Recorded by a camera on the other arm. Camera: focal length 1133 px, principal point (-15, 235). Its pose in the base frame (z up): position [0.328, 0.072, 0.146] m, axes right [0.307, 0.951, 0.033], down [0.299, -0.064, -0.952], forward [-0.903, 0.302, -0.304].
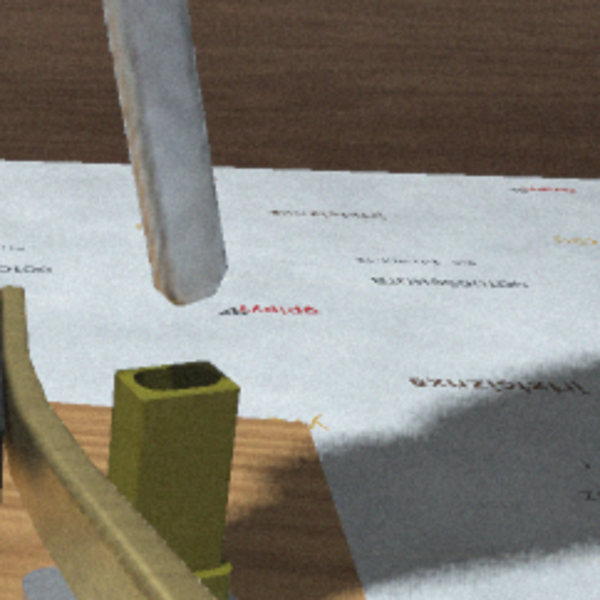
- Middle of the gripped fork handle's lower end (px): (194, 297)
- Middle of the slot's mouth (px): (177, 377)
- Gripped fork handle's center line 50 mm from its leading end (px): (145, 7)
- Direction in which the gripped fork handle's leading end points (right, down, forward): [0.22, 0.91, 0.36]
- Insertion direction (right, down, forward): [-0.03, 0.95, 0.30]
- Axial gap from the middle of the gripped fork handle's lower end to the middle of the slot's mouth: 15.5 mm
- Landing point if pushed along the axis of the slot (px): (186, 380)

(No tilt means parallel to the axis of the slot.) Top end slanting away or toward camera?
toward

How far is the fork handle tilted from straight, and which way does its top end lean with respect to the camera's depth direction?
7 degrees, top end toward the camera

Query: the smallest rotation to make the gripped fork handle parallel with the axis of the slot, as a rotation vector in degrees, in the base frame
[-15, 1, 0]

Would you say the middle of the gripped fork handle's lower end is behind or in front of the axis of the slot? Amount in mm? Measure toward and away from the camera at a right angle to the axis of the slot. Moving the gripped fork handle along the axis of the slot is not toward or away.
In front, 0.7 mm

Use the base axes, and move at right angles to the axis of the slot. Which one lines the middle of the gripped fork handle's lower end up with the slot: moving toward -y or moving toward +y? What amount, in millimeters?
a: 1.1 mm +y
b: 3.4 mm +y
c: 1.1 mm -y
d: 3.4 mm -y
c

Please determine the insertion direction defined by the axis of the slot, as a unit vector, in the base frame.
[0.00, 0.00, -1.00]

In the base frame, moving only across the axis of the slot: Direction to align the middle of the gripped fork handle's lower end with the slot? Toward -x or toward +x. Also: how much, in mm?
-x, 1.4 mm

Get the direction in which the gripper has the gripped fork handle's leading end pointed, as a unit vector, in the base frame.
[0.01, 0.26, -0.97]

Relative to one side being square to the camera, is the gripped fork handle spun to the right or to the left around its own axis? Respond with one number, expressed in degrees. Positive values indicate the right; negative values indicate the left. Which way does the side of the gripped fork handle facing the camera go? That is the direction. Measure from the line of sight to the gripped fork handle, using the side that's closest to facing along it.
24

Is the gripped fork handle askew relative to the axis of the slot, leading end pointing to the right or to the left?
Right

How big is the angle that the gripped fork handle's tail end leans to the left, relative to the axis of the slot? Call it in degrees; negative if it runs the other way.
13
